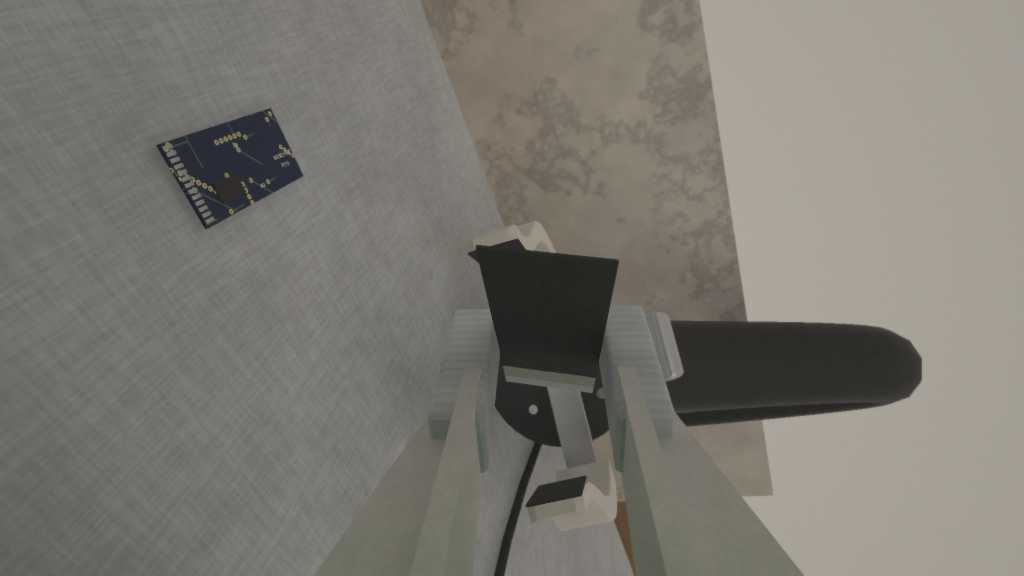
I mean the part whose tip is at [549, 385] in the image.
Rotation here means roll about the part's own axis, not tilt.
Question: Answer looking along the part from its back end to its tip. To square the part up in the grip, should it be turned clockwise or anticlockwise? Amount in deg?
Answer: 9° anticlockwise
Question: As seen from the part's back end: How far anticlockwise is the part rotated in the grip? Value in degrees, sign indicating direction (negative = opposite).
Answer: -9
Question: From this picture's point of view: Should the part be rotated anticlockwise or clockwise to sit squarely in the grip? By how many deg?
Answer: 9° anticlockwise
